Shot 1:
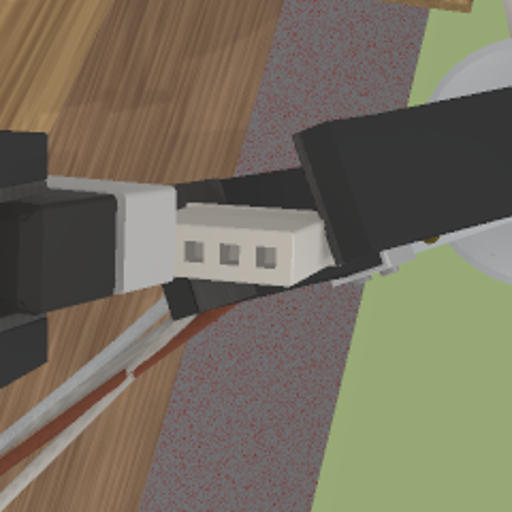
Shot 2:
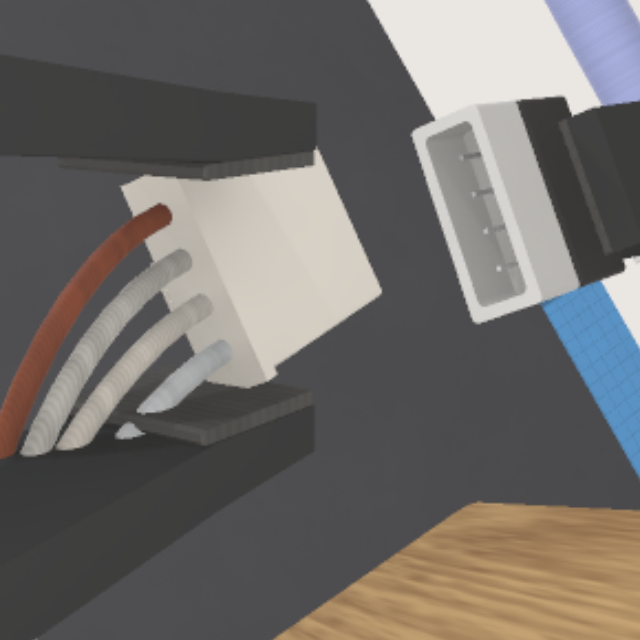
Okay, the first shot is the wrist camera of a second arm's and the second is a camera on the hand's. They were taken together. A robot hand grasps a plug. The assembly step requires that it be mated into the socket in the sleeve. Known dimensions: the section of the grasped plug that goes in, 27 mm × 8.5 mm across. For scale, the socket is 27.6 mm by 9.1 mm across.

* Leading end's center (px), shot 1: (211, 253)
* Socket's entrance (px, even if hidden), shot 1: (81, 224)
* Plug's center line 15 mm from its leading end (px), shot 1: (241, 241)
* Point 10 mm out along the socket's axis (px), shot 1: (121, 217)
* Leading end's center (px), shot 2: (321, 213)
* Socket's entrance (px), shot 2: (474, 213)
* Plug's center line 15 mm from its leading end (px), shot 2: (257, 247)
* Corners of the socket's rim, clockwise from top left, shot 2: (424, 139), (469, 119), (528, 292), (480, 308)
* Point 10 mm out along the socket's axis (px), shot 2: (439, 221)
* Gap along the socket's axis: 27.2 mm
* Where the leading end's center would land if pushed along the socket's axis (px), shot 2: (429, 192)
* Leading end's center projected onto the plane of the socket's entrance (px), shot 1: (113, 276)
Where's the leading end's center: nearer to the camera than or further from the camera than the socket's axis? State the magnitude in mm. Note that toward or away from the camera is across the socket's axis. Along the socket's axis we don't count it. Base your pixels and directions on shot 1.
3.8 mm nearer
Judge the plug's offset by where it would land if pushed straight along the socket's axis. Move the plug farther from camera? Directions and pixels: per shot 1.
Yes
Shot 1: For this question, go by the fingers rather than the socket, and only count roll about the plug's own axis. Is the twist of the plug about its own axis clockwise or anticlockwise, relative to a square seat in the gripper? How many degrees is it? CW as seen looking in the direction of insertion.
23° anticlockwise
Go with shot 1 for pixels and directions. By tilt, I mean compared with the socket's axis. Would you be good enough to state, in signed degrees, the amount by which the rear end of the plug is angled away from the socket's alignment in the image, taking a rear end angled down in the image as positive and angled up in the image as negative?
-3°
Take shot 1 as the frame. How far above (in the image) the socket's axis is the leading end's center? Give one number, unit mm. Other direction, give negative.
-7.9
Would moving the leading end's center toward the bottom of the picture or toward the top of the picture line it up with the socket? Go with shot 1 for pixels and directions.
Up
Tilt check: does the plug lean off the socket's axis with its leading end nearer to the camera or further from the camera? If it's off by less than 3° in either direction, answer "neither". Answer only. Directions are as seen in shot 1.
Nearer
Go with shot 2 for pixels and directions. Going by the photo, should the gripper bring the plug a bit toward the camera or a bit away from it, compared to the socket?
A bit toward the camera, 7.5 mm.
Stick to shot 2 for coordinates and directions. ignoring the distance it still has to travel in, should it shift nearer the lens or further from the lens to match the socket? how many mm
nearer the lens, 7.5 mm
